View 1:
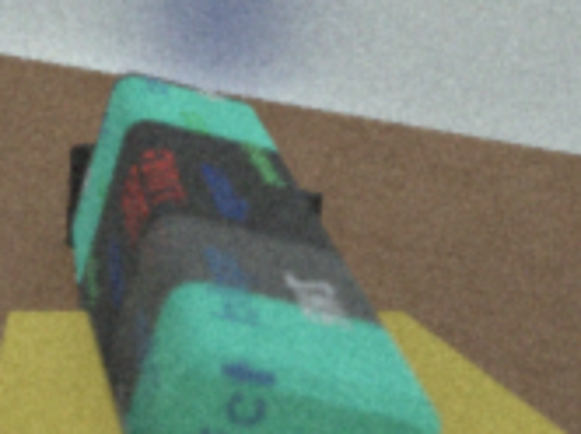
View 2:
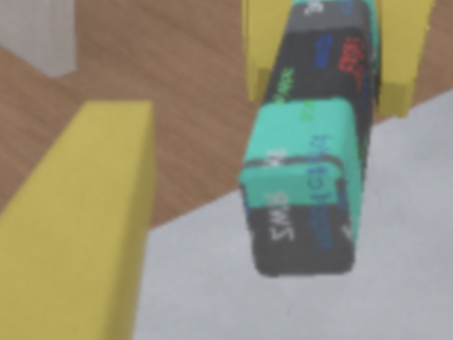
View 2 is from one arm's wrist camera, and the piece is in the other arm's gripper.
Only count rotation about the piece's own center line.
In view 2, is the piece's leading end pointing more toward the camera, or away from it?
Toward
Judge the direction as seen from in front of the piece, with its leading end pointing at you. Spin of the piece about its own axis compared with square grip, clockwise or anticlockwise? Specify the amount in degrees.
13.7° anticlockwise
